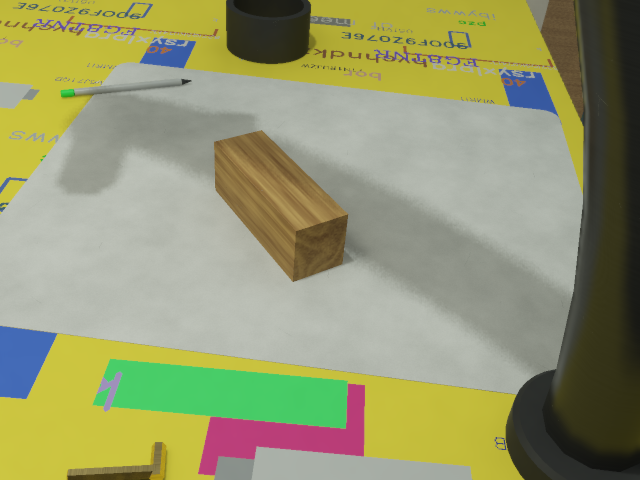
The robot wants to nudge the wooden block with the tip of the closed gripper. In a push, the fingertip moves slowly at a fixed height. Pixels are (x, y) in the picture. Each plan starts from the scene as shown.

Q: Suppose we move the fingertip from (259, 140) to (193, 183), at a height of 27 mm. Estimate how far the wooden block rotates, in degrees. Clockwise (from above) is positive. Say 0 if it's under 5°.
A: -45

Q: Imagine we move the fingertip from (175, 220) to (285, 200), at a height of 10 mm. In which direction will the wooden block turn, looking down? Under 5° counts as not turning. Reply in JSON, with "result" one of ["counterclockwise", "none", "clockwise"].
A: {"result": "clockwise"}

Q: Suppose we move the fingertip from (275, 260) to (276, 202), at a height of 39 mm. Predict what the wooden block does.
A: It slides, and turns counterclockwise by about 10° (seen from above).
